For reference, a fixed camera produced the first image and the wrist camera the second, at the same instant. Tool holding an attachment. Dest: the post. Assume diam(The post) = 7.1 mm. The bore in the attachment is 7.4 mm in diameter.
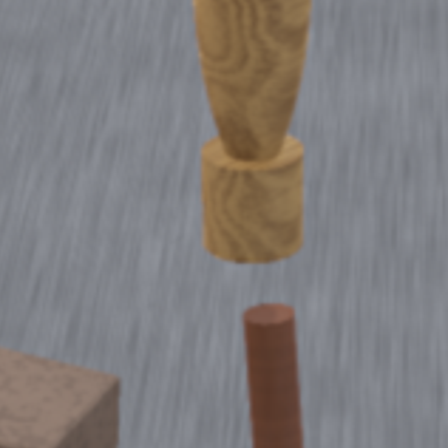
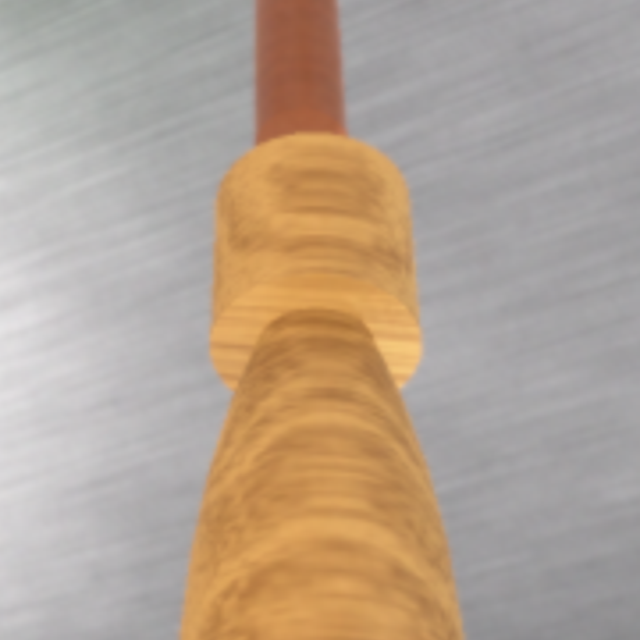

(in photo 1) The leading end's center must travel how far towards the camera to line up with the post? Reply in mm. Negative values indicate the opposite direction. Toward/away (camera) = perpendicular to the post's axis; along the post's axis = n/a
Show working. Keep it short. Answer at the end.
Photo 1: leading end at (252, 243), post at (268, 313)
Photo 2: leading end at (312, 204), post at (301, 148)
Let g be the gap along the axis, d the offset away from photo 1's camera, and s the offset to the right in photo 1
s ≈ -1.5 mm
In photo 1 it looks 9.4 mm out along the axis: 0.92 g + 0.39 d = 9.4
In photo 2 it looks 0.7 mm across the axis (right is positive): 0.86 d + 0.5 s = 0.7
Solving: g = 9.5 mm, d = 1.7 mm
=> 1.7

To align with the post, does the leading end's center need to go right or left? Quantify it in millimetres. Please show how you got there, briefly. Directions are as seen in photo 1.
Leading end at (252, 243), post at (268, 313)
Gap along the axis ≈ 9.6 mm
Pushed straight on, it lands at (257, 309)
Its miss has a component of 10.8 px left
Scale that way ≈ 7.46 px/mm
Offset = 10.8 / 7.46 = 1.4 mm
=> Right, 1.4 mm

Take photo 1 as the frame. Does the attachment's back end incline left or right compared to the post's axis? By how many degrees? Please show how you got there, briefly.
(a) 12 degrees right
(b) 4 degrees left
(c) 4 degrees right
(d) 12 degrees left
Leading end at (252, 243)
30 mm back along its center line: (252, 33)
If it were straight, that would be at (237, 30)
The difference has a component of 14.9 px right
At about 7.75 px/mm, that's 14.9 / 7.75 = 1.9 mm
Its back end leans asin(1.9 / 30) = 4° that way, so its leading end points left
=> c

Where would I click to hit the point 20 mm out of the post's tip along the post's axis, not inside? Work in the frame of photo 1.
(258, 174)

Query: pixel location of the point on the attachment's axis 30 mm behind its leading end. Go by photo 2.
(319, 563)

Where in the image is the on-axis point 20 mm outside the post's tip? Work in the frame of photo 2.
(307, 327)

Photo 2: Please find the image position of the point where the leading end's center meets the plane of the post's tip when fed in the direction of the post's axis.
(309, 125)

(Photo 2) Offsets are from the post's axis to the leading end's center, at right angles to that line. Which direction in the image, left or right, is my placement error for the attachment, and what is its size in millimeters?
Right, 0.7 mm
